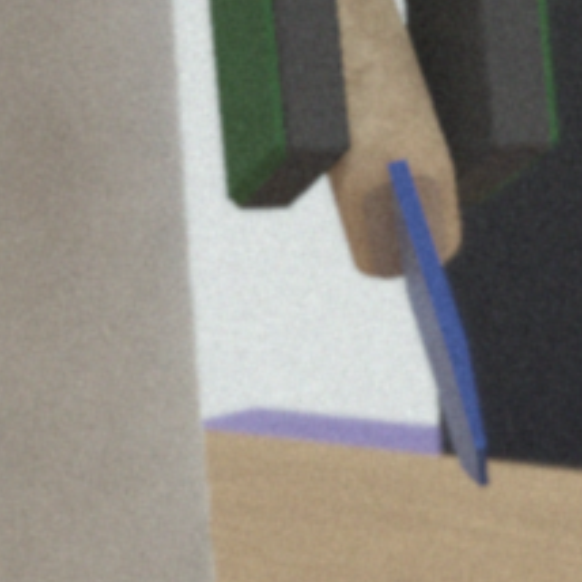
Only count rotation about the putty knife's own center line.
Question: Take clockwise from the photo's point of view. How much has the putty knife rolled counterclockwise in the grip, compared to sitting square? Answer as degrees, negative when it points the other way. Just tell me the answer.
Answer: 18
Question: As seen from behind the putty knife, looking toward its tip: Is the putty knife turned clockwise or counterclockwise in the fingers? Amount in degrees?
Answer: Clockwise, 18 degrees
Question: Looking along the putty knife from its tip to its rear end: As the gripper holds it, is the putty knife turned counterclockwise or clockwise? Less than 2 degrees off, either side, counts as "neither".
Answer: Counterclockwise
